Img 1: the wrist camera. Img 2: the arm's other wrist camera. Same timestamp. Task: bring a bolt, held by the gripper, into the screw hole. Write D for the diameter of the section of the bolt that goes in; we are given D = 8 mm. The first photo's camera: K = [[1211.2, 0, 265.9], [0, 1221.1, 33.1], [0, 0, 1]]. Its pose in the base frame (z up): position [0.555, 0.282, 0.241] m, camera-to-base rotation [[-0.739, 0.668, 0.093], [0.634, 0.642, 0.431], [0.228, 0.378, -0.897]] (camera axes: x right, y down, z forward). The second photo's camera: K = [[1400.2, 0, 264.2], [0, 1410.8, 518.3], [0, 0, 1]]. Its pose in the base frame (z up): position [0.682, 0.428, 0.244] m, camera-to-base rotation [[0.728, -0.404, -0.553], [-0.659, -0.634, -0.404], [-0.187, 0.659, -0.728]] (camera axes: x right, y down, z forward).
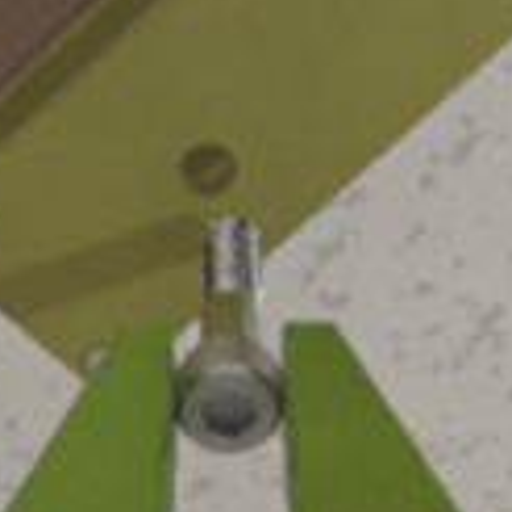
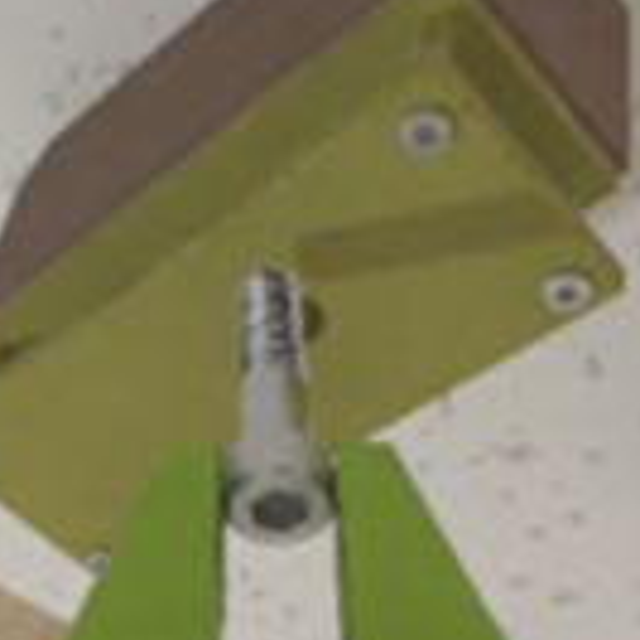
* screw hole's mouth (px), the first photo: (207, 170)
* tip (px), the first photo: (232, 240)
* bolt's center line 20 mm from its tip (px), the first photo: (230, 317)
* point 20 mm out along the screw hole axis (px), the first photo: (226, 235)
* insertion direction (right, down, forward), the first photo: [-0.17, -0.32, 0.93]
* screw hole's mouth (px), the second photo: (295, 320)
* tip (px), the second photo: (269, 291)
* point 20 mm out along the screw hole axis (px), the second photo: (277, 420)
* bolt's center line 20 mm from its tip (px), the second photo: (274, 393)
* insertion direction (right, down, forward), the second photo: [0.12, -0.72, 0.69]
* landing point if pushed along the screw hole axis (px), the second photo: (274, 266)
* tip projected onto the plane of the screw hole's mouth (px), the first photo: (226, 222)
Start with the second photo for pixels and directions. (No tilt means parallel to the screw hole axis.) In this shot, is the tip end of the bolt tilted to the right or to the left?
It's tilted to the left.
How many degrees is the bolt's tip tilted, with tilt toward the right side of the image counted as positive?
-8°
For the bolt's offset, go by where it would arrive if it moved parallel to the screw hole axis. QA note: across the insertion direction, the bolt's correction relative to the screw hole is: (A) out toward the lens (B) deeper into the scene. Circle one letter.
B
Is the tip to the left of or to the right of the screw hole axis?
left
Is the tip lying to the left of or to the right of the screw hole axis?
left
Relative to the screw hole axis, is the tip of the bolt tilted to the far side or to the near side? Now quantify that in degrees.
far side, 2°
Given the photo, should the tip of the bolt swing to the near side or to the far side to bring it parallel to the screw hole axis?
near side
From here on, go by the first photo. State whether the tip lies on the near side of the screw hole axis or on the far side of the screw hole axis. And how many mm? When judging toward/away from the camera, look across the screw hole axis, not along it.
far side, 9.0 mm
